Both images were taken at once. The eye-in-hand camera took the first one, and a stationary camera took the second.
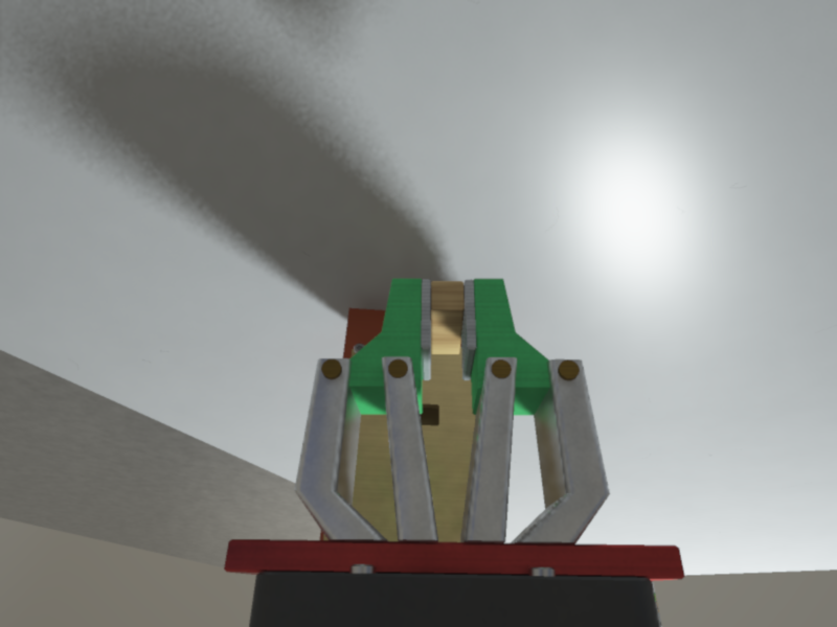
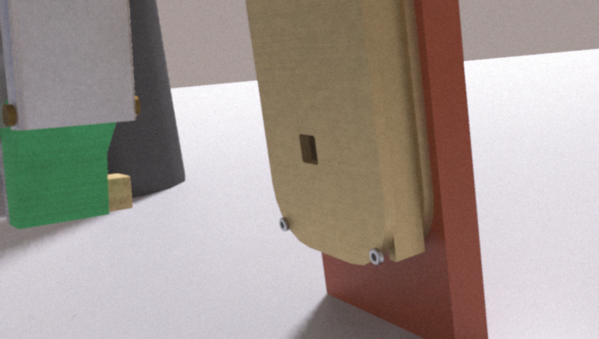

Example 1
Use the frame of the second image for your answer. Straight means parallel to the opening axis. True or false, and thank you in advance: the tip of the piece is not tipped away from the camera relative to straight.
False

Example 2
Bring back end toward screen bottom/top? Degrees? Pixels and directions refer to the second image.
Toward screen bottom, 5.1°

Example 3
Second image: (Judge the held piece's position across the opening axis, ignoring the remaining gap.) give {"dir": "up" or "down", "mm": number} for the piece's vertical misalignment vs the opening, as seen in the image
{"dir": "up", "mm": 1.1}

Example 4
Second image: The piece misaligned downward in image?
No

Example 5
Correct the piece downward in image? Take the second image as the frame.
Yes
